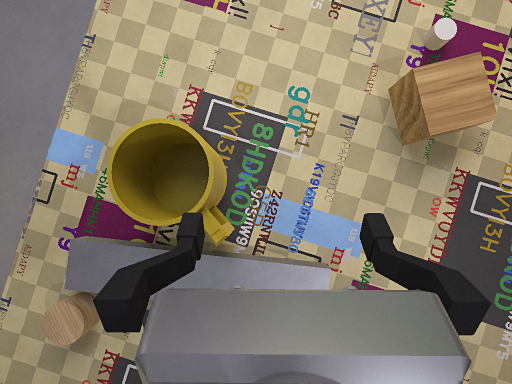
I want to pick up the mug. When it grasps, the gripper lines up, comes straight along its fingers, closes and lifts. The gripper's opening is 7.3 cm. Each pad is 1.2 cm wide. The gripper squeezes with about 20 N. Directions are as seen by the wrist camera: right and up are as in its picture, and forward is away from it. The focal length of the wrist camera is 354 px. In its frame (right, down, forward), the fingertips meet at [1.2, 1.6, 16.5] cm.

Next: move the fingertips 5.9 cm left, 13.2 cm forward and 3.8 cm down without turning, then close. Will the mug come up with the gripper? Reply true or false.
false

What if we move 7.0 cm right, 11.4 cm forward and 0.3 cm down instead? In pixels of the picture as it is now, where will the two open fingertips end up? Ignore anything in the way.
[313, 215] and [406, 215]

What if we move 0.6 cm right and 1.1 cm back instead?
[215, 227] and [383, 228]

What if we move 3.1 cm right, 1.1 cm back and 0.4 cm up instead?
[272, 218] and [440, 219]

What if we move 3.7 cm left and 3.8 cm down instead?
[123, 306] and [280, 308]
